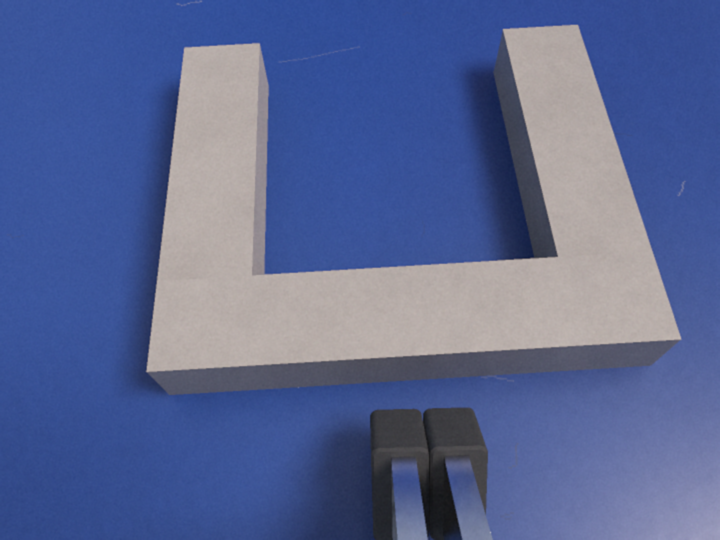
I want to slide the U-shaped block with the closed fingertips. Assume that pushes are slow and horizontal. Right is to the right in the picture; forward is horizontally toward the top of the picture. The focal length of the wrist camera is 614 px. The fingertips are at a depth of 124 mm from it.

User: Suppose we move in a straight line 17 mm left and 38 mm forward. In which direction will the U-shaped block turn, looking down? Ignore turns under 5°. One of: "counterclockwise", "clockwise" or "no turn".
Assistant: clockwise
